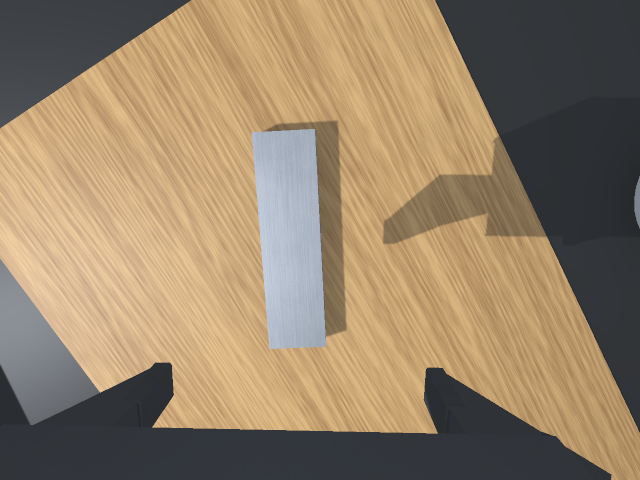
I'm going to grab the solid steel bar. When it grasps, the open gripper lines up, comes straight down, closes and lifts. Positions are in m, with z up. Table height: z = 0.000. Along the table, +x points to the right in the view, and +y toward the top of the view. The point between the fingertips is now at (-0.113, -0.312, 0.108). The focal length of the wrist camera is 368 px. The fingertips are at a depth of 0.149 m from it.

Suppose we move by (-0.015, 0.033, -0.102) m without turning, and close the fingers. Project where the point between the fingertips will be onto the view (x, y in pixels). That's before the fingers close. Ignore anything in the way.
(286, 250)

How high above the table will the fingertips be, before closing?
0.006 m

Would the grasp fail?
No.
